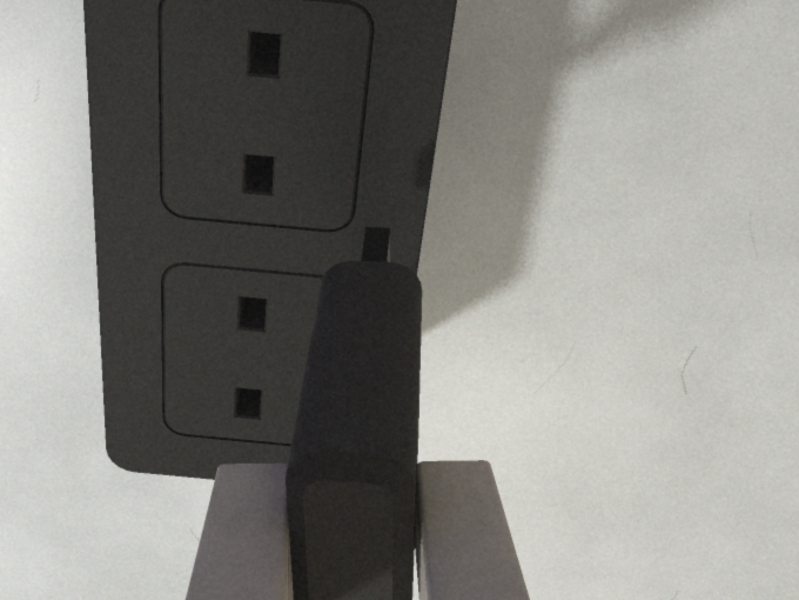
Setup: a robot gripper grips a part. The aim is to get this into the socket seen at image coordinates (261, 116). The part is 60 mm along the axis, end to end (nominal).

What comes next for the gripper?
Swing the part's back end 3° right, pivoting on its tip. Twist it 6° clockwise, as seen from its back end. Shift the part 23 mm left and 26 mm to the near side. Then guide it straight in.
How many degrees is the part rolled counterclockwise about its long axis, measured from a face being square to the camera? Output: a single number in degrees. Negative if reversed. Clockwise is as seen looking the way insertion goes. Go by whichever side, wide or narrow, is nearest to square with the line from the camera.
5
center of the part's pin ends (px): [378, 297]
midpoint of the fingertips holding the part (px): [354, 505]
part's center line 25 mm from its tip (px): [368, 392]
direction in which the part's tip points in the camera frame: [0.10, -0.53, 0.84]
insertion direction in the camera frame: [0.06, -0.54, 0.84]
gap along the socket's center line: 11 mm
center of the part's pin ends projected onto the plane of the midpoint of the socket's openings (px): [378, 261]
